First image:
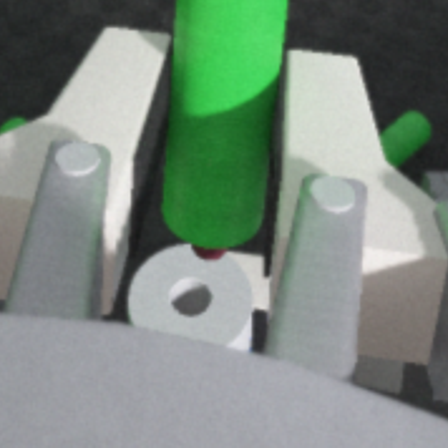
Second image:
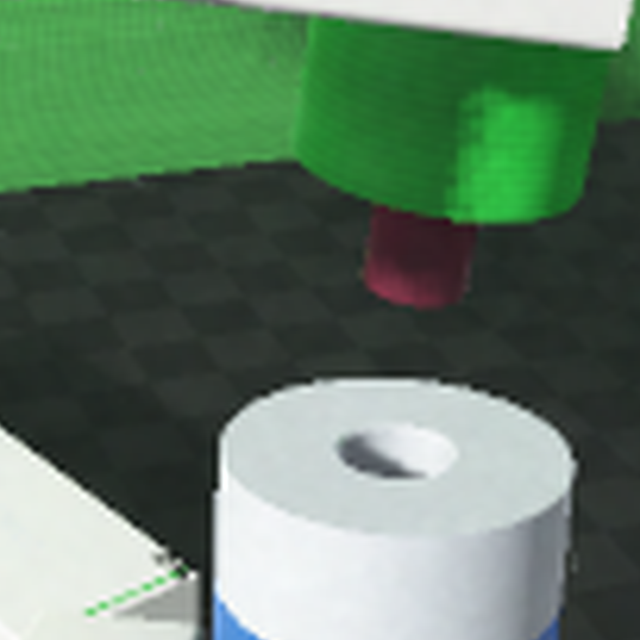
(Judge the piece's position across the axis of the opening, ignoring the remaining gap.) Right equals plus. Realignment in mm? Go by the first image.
-2.8 mm
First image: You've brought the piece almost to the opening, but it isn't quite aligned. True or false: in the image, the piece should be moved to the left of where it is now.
True
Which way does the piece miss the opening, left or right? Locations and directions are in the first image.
right
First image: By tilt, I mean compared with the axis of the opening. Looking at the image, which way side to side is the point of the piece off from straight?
Left
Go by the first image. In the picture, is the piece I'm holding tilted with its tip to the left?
Yes
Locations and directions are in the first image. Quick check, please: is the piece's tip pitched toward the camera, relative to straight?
Yes
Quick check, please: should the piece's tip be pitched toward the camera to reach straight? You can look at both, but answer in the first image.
No
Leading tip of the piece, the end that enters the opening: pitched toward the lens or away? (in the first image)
Toward the lens
